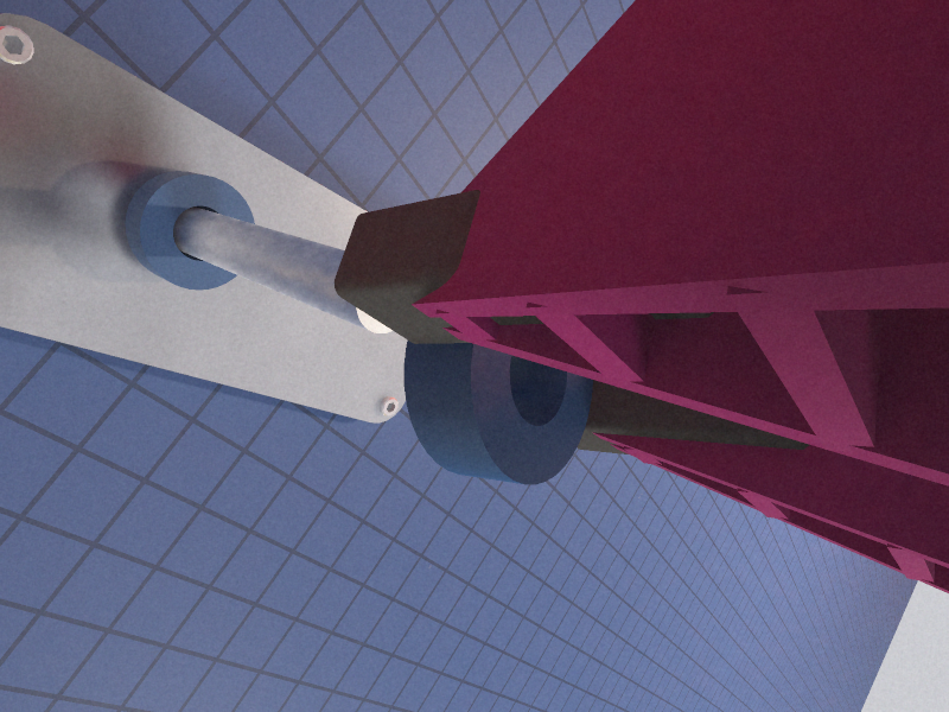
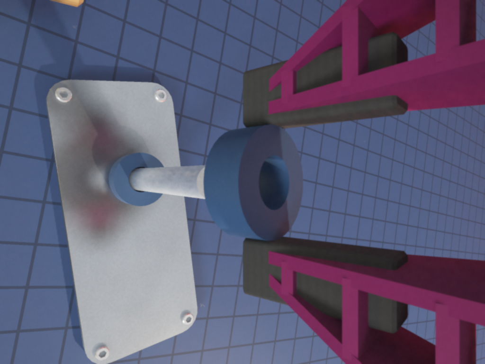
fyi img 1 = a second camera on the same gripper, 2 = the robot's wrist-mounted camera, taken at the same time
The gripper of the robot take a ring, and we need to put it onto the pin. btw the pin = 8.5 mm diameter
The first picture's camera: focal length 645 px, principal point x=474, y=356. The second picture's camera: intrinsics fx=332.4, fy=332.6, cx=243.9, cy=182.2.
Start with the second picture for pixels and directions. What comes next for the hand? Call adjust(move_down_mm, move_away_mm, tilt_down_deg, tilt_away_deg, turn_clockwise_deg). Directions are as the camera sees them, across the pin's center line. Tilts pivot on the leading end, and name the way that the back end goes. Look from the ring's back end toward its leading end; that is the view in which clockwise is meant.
adjust(0.2, 4.1, 2, -17, 0)
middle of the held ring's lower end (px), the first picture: x=474, y=372
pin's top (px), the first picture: x=386, y=299
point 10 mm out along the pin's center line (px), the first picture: x=440, y=318
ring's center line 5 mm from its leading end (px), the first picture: x=514, y=372
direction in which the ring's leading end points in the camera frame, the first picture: [-0.78, 0.00, 0.63]
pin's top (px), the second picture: x=212, y=182
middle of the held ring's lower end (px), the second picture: x=240, y=182
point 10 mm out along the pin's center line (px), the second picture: x=234, y=183
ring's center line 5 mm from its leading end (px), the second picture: x=261, y=182
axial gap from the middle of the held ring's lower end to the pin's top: 18.4 mm
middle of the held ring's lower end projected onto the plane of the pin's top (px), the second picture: x=197, y=181
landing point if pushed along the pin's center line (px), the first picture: x=368, y=327

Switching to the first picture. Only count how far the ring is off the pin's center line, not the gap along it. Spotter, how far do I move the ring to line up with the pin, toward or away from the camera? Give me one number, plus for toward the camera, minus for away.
-1.0 mm

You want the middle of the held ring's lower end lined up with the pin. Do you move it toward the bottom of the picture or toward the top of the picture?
up

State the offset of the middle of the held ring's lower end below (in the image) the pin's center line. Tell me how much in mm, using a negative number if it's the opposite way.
+3.9
